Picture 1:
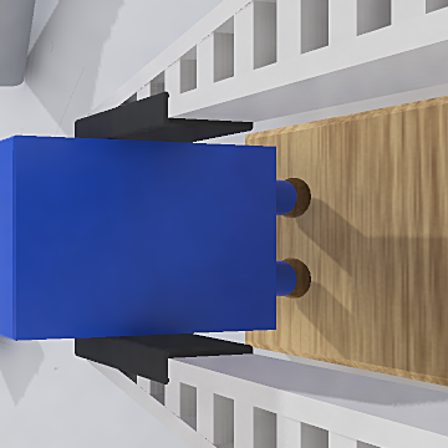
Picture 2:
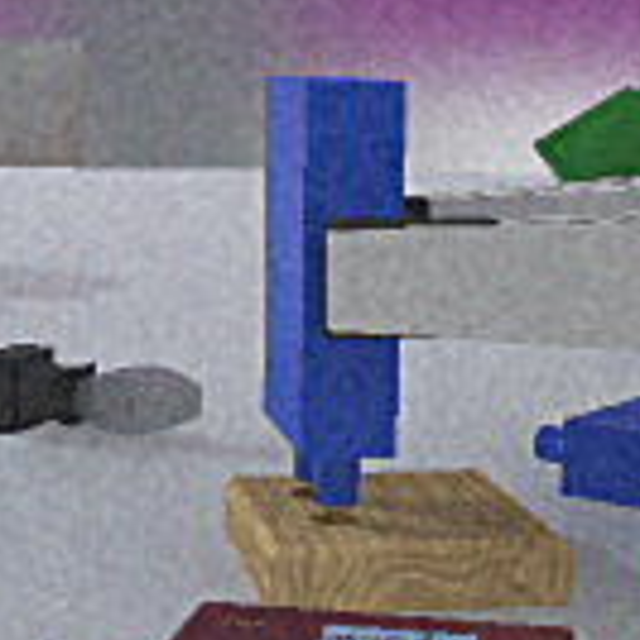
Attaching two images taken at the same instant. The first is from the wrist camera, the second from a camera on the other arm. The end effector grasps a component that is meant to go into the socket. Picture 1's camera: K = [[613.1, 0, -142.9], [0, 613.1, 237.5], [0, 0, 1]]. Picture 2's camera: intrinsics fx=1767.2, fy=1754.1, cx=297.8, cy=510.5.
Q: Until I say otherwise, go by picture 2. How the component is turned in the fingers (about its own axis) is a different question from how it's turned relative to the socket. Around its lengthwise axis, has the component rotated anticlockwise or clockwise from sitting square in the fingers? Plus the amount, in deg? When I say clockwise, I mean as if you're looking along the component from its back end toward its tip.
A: 0 degrees

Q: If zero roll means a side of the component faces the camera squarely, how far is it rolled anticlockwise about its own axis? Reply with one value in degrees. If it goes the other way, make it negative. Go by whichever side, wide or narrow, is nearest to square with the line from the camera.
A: 11

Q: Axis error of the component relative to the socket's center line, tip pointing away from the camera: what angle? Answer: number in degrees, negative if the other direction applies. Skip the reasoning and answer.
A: 0
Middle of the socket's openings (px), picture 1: (291, 238)
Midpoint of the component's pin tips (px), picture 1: (282, 238)
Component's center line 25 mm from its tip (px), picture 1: (179, 238)
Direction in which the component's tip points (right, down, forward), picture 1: [0.97, 0.00, 0.23]
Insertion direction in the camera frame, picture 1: [0.97, 0.00, 0.23]
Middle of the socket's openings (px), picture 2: (325, 505)
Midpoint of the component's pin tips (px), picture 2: (325, 492)
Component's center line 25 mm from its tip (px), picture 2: (328, 337)
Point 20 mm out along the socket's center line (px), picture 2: (327, 382)
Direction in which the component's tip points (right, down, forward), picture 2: [-0.01, 0.97, 0.25]
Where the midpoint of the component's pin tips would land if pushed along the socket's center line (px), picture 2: (325, 505)
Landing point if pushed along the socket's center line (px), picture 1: (291, 238)
